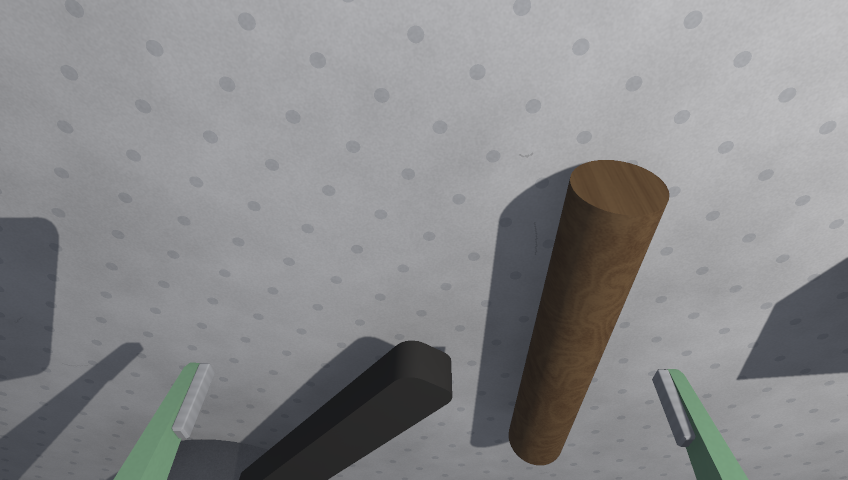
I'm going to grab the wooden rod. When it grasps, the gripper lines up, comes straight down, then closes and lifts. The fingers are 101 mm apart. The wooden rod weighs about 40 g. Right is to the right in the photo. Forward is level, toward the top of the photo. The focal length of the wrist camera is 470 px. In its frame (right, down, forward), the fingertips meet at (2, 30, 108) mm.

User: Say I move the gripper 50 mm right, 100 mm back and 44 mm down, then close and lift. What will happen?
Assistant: It's held firmly, and lifts cleanly.

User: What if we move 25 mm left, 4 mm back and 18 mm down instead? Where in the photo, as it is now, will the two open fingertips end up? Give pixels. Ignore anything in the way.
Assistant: (149, 315) and (529, 319)
